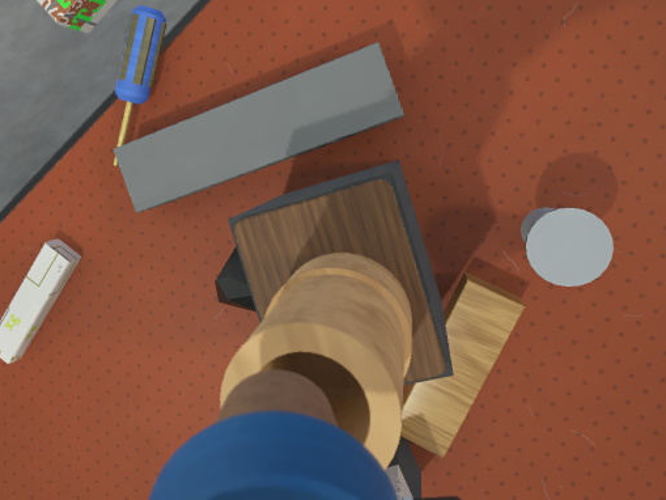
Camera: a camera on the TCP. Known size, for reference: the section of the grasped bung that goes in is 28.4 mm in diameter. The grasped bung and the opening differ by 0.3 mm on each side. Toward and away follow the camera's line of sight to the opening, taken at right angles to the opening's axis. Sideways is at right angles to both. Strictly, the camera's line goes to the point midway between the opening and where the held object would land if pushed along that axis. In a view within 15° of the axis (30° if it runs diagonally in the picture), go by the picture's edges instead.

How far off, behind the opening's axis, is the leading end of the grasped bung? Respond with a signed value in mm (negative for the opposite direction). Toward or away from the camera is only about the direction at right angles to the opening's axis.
-2.5

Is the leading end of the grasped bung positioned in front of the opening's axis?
yes

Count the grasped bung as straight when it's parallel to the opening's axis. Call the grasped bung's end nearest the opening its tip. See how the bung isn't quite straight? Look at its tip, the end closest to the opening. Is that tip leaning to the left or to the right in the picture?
Left

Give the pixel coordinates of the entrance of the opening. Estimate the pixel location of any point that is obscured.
(307, 412)

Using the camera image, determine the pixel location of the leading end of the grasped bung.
(276, 423)

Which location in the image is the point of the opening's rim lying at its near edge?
(330, 358)

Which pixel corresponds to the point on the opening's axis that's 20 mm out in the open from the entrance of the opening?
(288, 460)

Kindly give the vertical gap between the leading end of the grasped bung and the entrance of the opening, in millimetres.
14.5

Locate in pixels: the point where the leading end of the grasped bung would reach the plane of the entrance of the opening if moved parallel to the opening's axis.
(291, 393)

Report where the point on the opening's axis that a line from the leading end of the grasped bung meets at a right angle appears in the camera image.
(294, 445)

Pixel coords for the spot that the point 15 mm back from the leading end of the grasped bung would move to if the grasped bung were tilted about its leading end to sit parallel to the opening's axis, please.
(257, 464)
